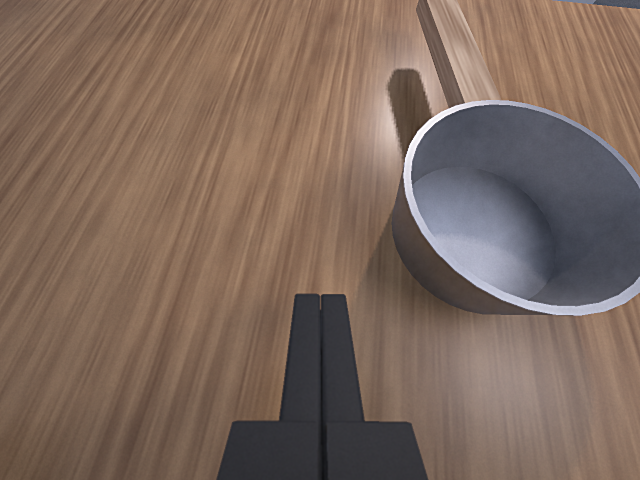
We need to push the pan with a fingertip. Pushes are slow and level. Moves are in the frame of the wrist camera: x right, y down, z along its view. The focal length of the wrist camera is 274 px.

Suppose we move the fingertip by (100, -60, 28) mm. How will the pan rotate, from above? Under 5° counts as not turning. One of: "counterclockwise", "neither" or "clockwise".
neither

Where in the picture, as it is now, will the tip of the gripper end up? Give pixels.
(504, 180)

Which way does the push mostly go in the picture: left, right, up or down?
right

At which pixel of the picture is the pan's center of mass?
(484, 201)

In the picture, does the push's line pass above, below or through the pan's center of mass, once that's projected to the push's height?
Through it

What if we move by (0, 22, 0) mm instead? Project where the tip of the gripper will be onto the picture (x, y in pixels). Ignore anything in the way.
(320, 352)

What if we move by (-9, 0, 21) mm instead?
(303, 294)

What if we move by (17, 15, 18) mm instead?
(354, 324)
